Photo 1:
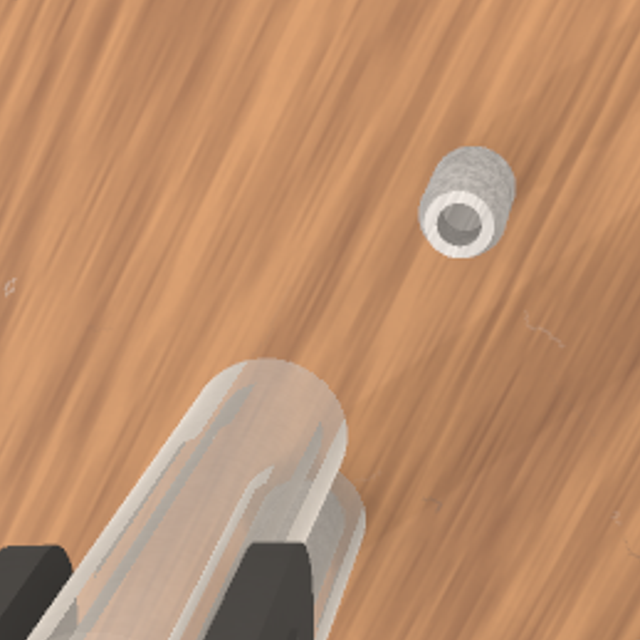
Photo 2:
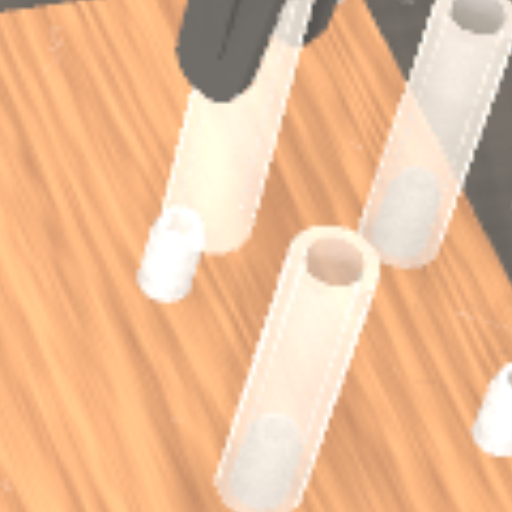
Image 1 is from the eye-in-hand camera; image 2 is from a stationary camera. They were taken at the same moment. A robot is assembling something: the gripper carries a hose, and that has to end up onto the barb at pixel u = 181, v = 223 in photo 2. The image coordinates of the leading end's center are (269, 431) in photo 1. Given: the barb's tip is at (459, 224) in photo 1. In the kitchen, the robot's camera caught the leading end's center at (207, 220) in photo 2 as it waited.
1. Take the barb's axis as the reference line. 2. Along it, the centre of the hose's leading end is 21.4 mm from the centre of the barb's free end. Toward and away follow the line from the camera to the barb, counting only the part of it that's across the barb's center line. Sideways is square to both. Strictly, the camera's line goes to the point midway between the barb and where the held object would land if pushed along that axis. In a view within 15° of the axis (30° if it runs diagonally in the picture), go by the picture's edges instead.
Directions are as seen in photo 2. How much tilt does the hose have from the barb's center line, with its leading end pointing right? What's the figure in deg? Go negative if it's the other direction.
2
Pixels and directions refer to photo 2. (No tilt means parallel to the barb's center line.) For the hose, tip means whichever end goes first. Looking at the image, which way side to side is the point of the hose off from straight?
Right
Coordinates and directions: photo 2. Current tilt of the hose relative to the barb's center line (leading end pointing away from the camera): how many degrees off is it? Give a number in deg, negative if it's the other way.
-1
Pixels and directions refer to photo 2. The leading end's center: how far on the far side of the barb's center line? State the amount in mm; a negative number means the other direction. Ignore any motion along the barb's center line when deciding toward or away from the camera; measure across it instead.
-17.2
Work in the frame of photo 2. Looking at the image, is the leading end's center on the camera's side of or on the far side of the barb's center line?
camera's side
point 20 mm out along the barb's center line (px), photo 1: (433, 293)
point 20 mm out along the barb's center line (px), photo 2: (207, 133)
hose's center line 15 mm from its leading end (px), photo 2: (225, 148)
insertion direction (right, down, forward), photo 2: [-0.28, 0.67, 0.69]
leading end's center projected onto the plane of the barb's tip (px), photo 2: (178, 316)
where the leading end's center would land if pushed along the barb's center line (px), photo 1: (315, 344)
